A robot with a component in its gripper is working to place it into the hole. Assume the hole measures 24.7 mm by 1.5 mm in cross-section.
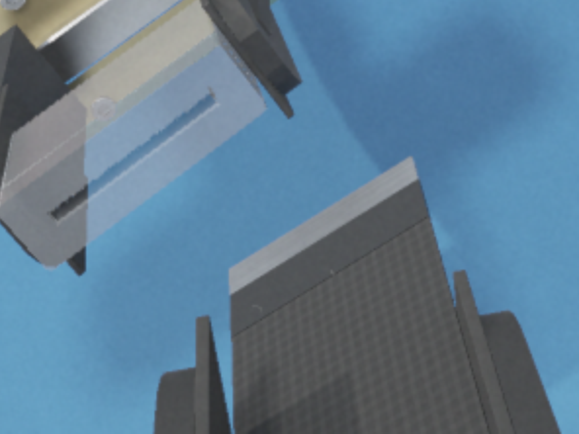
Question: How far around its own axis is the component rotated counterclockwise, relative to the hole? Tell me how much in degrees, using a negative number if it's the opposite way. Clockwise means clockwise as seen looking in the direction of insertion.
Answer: 0

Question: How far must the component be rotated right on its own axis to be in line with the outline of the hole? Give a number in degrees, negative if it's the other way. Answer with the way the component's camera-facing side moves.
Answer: 0

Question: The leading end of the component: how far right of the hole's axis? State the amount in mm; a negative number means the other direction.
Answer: 19.4

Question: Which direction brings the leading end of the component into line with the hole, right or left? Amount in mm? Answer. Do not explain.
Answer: Left, 19.4 mm

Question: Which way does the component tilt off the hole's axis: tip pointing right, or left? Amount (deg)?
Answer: Right, 8°

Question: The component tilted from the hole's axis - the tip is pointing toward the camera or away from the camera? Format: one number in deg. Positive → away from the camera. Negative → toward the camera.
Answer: -11

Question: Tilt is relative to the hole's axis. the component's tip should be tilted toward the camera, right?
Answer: no
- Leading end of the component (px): [321, 214]
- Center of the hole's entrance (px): [134, 158]
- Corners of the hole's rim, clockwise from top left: [50, 214], [210, 95], [217, 103], [57, 222]
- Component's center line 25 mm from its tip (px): [347, 398]
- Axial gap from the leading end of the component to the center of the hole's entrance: 26.2 mm
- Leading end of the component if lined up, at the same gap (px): [141, 259]
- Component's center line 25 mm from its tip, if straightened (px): [374, 345]
